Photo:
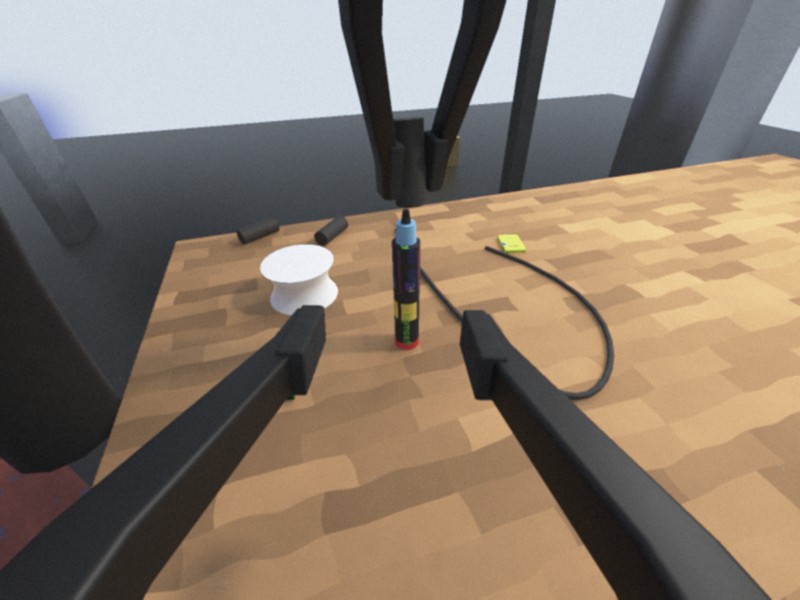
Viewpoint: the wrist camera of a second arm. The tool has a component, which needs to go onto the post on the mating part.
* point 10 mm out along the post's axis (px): (405, 194)
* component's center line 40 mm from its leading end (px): (407, 132)
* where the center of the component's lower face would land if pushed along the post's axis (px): (411, 214)
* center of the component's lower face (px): (411, 203)
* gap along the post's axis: 6.8 mm
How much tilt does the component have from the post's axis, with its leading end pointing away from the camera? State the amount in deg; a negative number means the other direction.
-8
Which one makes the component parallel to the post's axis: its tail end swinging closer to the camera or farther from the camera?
closer
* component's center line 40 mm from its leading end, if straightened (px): (411, 134)
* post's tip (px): (405, 209)
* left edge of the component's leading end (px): (395, 204)
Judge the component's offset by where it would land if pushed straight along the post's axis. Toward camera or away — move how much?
6.7 mm away from the camera.
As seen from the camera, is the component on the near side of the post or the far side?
near
